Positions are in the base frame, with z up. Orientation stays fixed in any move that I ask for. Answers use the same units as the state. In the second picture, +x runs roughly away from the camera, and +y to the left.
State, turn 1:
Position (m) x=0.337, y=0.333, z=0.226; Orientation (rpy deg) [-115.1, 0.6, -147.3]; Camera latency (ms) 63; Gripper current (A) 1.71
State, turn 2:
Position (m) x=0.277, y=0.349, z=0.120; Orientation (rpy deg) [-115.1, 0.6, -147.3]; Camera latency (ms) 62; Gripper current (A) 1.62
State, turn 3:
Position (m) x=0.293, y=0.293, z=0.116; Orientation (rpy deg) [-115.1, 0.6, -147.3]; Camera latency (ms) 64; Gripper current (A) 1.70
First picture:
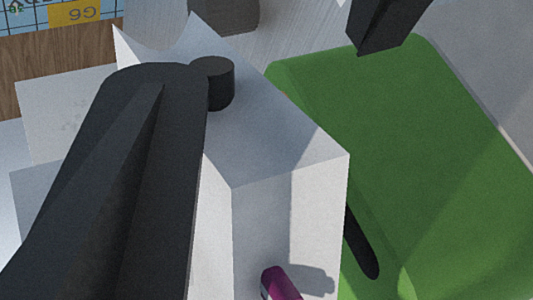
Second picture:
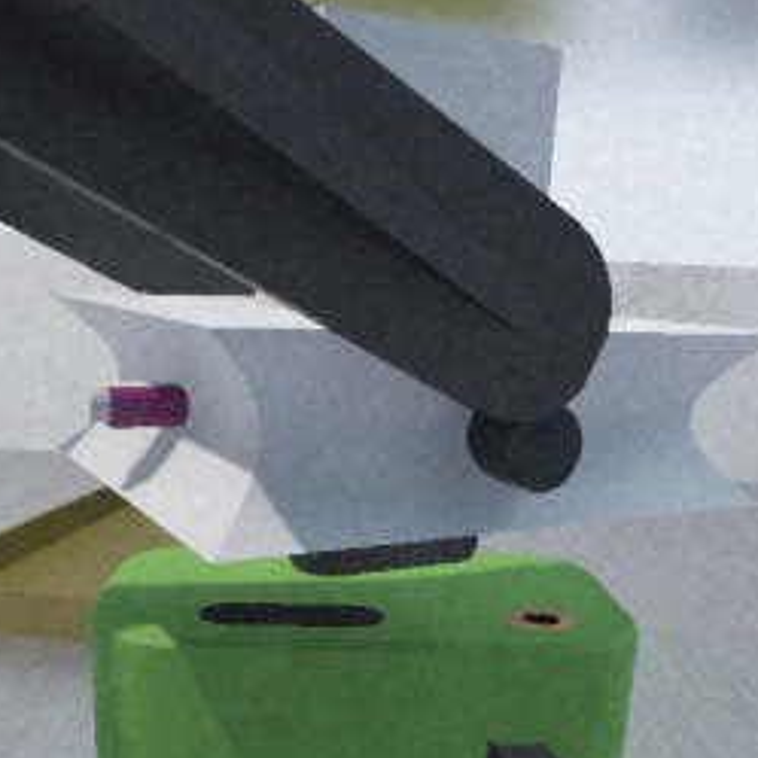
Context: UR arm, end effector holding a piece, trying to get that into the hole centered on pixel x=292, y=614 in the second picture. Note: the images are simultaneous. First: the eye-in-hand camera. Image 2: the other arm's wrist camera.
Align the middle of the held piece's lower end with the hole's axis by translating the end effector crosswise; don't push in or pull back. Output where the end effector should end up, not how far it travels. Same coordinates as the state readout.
x=0.304, y=0.304, z=0.116
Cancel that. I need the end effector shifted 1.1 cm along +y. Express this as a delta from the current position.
x=0.000, y=0.011, z=0.000
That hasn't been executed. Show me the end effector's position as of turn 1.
x=0.337, y=0.333, z=0.226
